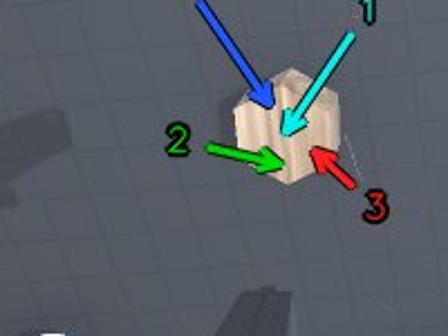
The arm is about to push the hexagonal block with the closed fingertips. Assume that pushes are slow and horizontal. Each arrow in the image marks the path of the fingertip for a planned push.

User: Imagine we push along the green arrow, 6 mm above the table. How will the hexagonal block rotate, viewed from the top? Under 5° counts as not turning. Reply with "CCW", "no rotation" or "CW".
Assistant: CCW
